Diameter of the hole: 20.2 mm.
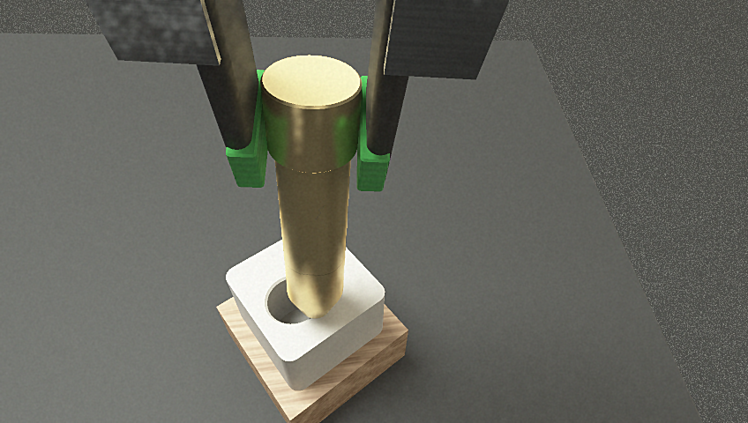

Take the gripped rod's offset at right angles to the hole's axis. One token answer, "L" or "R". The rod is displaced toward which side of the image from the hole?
R
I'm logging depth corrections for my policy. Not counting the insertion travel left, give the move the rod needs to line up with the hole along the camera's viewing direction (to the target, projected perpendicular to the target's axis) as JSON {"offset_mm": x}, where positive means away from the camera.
{"offset_mm": 6.0}
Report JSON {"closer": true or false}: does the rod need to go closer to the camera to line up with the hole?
{"closer": false}
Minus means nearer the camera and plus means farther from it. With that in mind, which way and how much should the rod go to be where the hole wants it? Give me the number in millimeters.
+6.0 mm
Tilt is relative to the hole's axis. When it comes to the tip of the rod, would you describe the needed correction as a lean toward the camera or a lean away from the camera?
Away
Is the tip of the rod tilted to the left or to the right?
The tip is tilted to the left.
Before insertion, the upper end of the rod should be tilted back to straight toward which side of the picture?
Left
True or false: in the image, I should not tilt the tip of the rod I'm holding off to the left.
True
